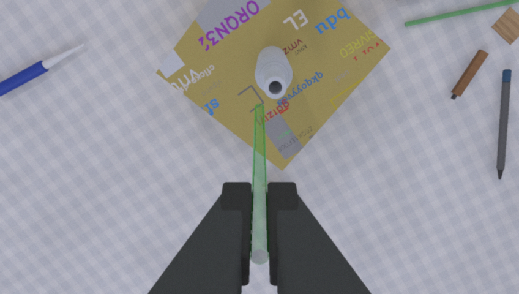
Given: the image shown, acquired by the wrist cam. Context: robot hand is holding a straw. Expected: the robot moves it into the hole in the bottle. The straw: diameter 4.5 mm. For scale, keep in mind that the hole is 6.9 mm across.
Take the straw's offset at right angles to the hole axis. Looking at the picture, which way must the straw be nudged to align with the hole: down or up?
Up
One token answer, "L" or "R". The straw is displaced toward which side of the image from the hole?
L
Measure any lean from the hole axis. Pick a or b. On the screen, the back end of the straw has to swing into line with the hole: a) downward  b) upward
b
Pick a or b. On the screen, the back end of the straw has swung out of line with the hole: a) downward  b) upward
a
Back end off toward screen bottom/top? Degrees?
Toward screen bottom, 6.4°
